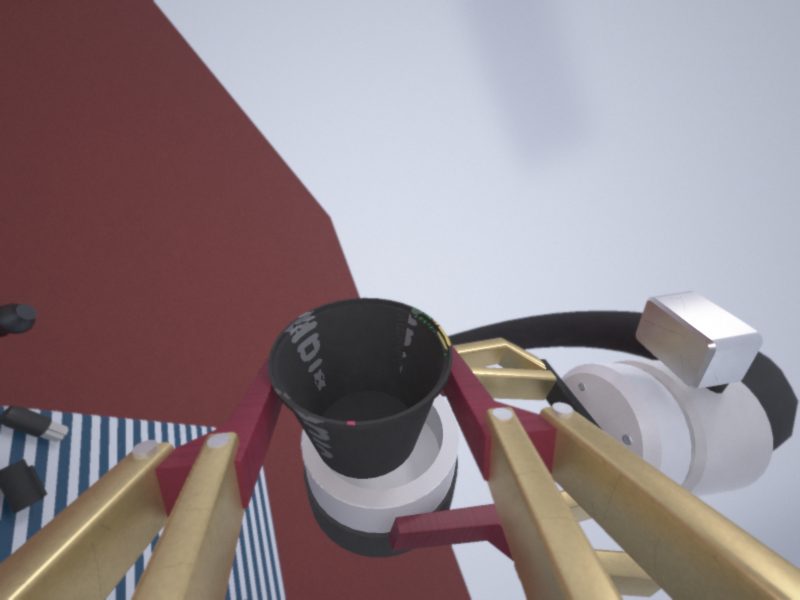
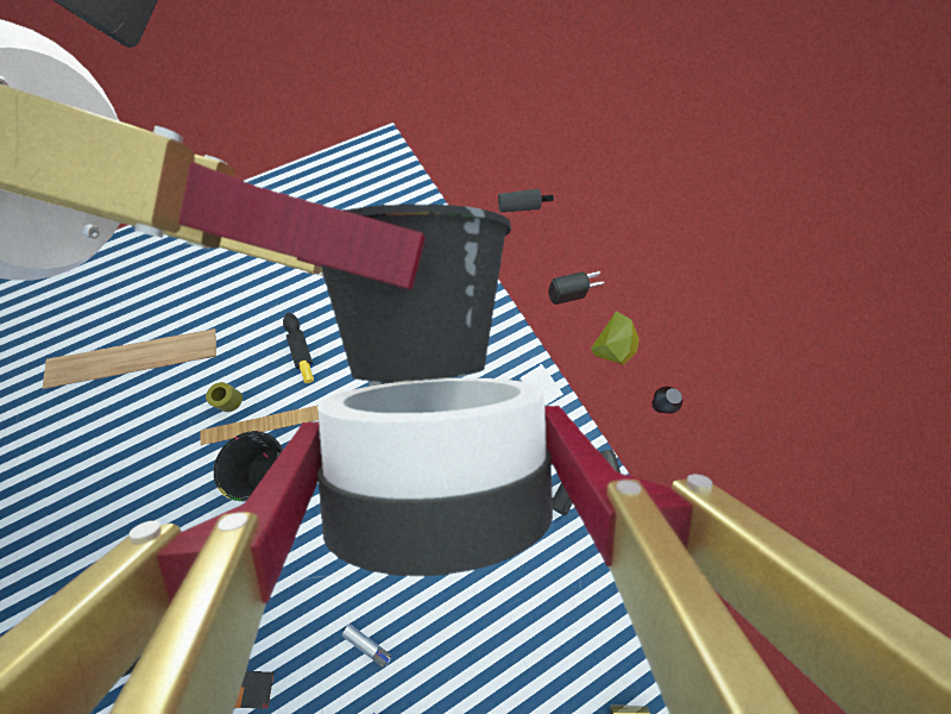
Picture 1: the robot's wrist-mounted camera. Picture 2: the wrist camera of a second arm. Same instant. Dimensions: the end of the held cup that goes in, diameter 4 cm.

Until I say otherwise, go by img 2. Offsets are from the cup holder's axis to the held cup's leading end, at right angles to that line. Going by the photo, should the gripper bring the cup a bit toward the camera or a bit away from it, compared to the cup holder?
A bit toward the camera, 6.4 mm.
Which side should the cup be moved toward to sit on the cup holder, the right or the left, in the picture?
right
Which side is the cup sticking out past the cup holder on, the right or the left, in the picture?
left
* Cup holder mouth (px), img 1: (380, 428)
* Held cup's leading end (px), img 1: (366, 429)
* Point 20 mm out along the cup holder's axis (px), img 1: (380, 395)
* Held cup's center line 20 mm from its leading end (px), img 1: (364, 395)
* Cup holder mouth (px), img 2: (433, 394)
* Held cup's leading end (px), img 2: (419, 371)
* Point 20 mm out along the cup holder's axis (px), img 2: (429, 326)
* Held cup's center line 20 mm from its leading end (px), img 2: (415, 306)
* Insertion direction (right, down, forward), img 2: [0.05, 0.99, 0.09]
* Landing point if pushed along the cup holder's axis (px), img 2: (420, 391)
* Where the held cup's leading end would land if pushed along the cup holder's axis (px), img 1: (367, 439)
